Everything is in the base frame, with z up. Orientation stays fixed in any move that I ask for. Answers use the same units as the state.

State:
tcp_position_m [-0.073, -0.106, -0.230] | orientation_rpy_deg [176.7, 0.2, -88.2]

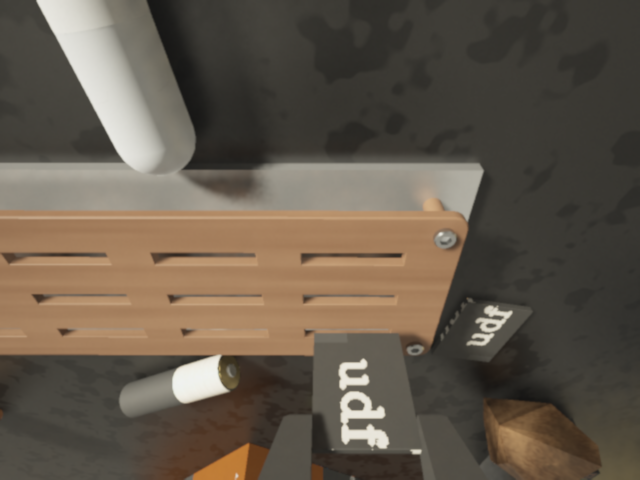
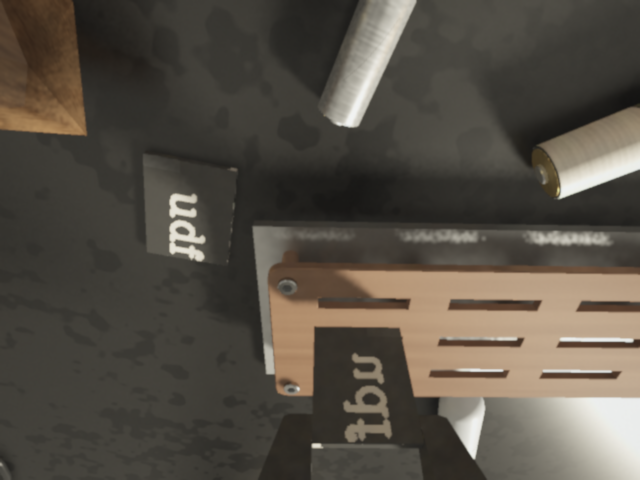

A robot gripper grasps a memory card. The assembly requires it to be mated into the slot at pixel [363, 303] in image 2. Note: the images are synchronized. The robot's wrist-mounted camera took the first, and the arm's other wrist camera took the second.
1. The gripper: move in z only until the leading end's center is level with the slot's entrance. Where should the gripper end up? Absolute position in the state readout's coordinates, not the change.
[-0.073, -0.106, -0.234]
